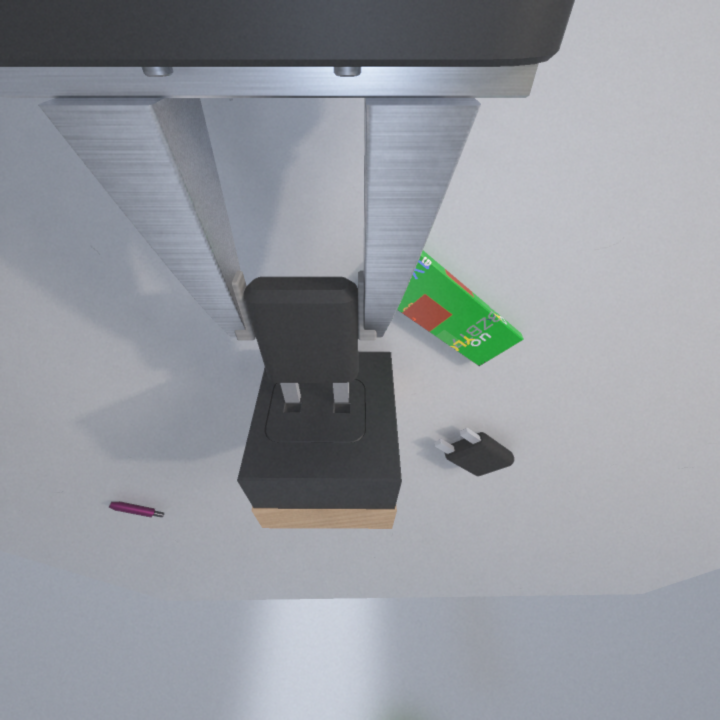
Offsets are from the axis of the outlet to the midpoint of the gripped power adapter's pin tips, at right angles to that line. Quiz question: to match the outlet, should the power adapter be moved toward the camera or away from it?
Toward it

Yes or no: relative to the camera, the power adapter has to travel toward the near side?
Yes

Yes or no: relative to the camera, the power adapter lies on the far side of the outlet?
Yes
